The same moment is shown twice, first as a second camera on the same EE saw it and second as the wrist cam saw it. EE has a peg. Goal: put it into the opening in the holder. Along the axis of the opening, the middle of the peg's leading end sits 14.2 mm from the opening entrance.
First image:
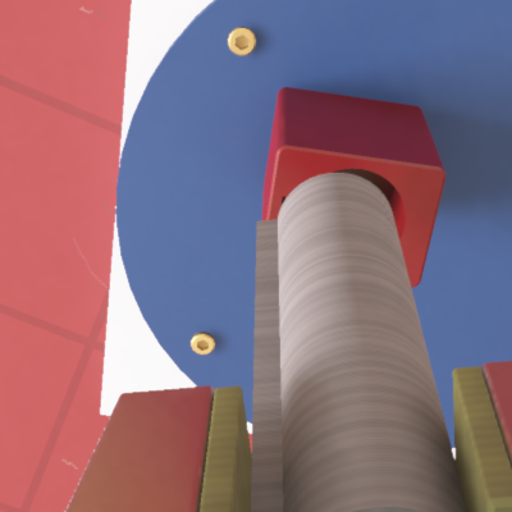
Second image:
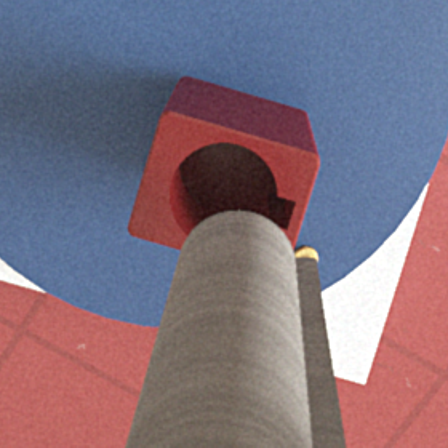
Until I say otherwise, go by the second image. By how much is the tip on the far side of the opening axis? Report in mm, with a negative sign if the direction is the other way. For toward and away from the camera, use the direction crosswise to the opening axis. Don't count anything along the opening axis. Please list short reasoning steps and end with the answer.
The second image: tip at [237, 269], opening at [223, 196]
The first image: tip at [335, 227], opening at [351, 220]
Let g be the gap along the axis, d the offset away from the second image's camera, and s the offset to the right in the second image
s ≈ 2.9 mm
In the second image it looks 9.3 mm out along the axis: 0.32 g + 0.95 d - 0.03 s = 9.3
In the first image it looks 0.7 mm out along the axis: 0.4 g - 0.91 d - 0.1 s = 0.7
Solving: g = 14.1 mm, d = 5.1 mm
=> 5.1

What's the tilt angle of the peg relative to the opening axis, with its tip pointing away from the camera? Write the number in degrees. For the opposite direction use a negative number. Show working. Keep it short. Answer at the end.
Tip at [237, 269]
30 mm back along its center line: [226, 389]
If it were straight, that would be at [229, 395]
The difference has a component of 6.4 px toward the camera
At about 9.81 px/mm, that's 6.4 / 9.81 = 0.7 mm
Its back end leans asin(0.7 / 30) = 1° that way, so its tip points away from the camera
=> 1

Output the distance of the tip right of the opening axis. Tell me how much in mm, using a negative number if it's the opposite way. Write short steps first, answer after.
Tip at [237, 269], opening at [223, 196]
Gap along the axis ≈ 14.2 mm
Pushed straight in, it lands at [239, 230]
Its miss has a component of 18.9 px right
Scale that way ≈ 6.58 px/mm
Offset = 18.9 / 6.58 = 2.9 mm
=> 2.9

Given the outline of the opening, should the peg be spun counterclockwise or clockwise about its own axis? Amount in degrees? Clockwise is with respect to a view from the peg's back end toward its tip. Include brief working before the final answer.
Across its tip, its midline runs from [168, 266] to [305, 272]
Matched to the opening, that would run from [170, 249] to [303, 289]
So it's rolled about 14° counterclockwise
=> 14° clockwise
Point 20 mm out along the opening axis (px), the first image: [359, 279]
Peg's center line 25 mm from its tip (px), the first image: [347, 318]
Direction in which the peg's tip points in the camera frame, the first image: [0.00, -0.51, 0.86]
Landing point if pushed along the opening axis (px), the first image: [331, 189]

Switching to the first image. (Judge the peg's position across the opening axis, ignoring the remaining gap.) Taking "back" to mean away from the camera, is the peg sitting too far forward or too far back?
too far forward
